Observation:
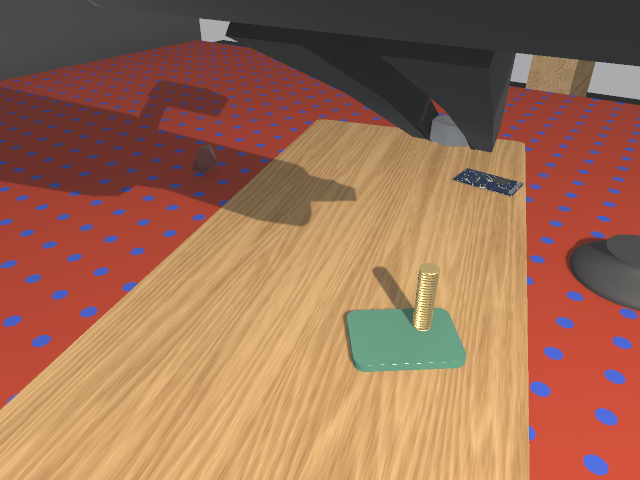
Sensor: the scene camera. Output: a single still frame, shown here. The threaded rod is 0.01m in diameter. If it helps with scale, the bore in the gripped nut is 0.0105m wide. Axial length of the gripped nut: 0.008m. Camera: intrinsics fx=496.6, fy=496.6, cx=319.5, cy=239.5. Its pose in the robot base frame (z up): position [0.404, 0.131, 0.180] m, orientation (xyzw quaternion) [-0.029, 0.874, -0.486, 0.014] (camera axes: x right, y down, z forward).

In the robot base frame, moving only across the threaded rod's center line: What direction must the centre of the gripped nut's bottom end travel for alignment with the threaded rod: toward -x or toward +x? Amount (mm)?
+x, 1.7 mm
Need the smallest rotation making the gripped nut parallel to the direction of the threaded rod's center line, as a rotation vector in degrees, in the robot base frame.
[-3, 2, 0]
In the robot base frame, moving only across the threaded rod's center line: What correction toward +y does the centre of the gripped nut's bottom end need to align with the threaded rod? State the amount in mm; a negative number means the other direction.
+3.0
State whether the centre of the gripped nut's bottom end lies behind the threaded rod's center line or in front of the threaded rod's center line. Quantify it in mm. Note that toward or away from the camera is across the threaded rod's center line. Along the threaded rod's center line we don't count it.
Behind, 3.2 mm
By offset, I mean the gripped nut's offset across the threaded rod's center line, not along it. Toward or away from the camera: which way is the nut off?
Away from the camera
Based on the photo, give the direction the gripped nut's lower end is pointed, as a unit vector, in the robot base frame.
[0.03, 0.05, -1.00]
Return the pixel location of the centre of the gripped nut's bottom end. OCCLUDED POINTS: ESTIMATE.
[451, 140]
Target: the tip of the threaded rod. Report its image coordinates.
[429, 268]
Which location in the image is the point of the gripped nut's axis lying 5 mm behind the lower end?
[453, 128]
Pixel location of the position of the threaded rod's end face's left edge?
[419, 266]
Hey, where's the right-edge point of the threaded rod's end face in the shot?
[439, 269]
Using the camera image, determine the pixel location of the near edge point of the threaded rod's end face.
[429, 273]
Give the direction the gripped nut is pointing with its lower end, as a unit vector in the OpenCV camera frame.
[-0.04, 0.88, 0.48]
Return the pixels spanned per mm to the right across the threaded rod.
2.1
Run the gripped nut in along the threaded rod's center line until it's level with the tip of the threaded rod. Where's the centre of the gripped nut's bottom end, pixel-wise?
[432, 264]
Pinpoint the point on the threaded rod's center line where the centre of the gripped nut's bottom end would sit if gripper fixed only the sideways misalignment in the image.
[448, 143]
